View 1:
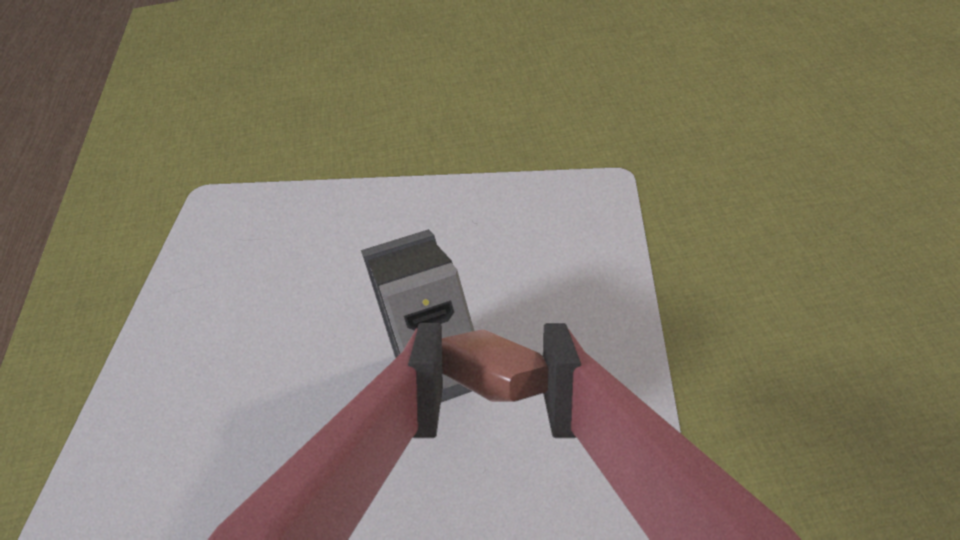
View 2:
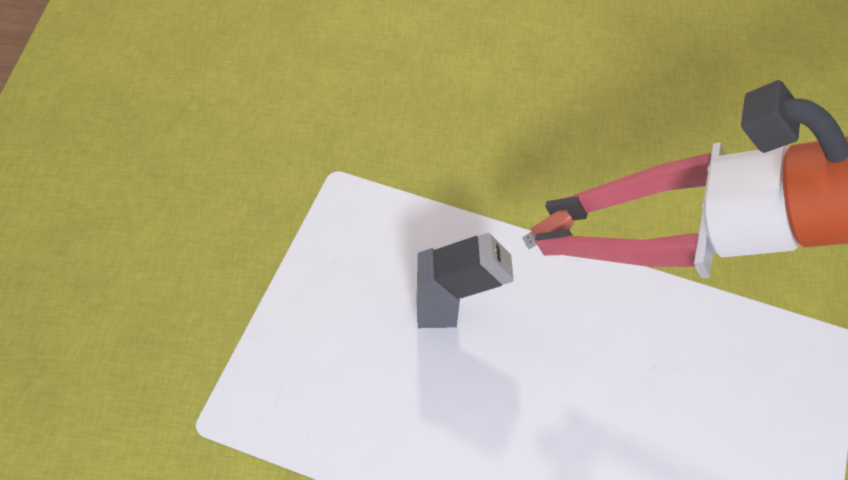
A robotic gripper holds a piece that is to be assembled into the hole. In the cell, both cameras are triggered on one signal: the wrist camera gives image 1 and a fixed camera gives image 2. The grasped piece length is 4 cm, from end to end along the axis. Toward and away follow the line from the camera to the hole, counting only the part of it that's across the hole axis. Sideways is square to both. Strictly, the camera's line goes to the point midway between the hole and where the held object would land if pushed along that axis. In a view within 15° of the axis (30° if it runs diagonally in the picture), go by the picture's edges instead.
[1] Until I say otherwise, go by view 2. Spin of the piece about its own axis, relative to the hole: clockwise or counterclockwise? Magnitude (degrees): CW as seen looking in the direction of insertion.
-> Clockwise, 14.7°

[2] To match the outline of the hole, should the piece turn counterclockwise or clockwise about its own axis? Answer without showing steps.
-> Counterclockwise

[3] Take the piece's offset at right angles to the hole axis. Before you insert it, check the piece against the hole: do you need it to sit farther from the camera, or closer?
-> Closer

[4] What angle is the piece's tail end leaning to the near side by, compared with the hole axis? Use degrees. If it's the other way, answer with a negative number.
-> -14.3

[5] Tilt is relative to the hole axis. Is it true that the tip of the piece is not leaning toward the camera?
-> No

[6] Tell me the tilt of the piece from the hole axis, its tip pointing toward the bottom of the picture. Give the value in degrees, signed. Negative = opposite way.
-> 14.4

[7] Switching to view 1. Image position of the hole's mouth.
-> (430, 317)

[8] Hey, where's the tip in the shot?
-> (445, 342)

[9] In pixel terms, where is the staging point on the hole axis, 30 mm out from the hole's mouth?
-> (448, 348)

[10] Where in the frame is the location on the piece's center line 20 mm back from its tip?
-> (484, 361)

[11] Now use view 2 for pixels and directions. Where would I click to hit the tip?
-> (525, 244)

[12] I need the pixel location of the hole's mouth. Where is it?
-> (498, 253)

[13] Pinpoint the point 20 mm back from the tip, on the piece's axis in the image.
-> (548, 230)

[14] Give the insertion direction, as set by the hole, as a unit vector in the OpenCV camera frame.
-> [-0.86, 0.30, 0.41]

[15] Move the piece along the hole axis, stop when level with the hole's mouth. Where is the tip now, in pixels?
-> (498, 253)

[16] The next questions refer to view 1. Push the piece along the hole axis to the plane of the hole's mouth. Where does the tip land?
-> (432, 318)

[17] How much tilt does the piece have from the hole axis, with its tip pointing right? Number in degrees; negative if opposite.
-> -18.6

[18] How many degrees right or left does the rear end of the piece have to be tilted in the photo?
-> 18.6° left.
